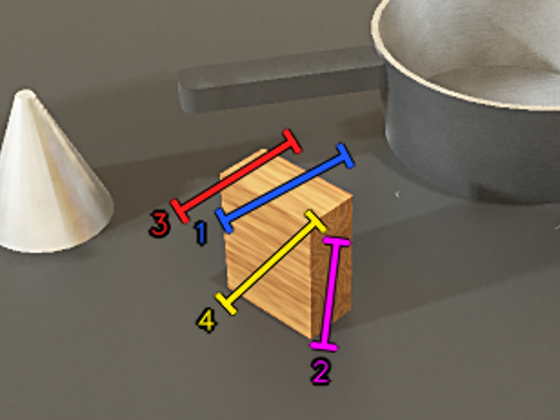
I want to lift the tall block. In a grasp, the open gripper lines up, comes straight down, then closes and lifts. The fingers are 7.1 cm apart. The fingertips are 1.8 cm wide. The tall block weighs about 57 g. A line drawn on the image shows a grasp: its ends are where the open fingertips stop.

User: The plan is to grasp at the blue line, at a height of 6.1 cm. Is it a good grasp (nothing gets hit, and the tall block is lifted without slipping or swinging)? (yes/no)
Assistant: yes
